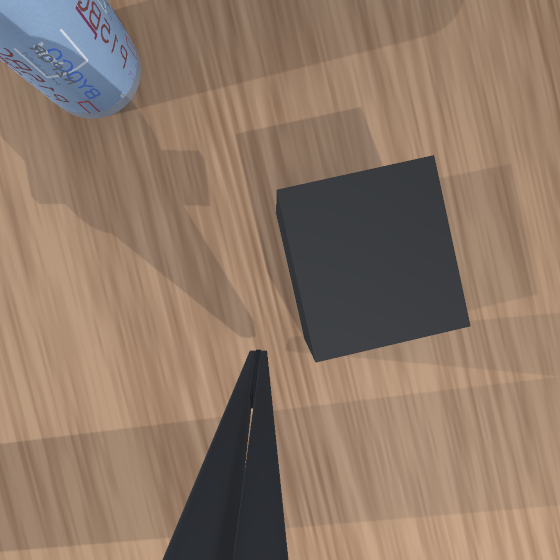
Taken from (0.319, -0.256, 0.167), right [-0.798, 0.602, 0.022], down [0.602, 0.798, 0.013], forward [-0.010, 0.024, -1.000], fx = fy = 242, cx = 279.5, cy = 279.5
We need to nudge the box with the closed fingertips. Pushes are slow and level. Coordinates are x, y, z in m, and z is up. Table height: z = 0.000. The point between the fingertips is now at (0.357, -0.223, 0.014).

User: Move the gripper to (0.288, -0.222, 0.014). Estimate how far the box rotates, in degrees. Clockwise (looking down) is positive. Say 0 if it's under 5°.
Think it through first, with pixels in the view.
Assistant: The push goes from (258, 355) to (346, 290).
In the view, it goes mostly right.
The center of mass is at (359, 261). Projected to the push's height, it's at (354, 262).
The push's line passes below the center of mass.
Pushing right, below the center of mass, turns it counterclockwise.
Answer: -20
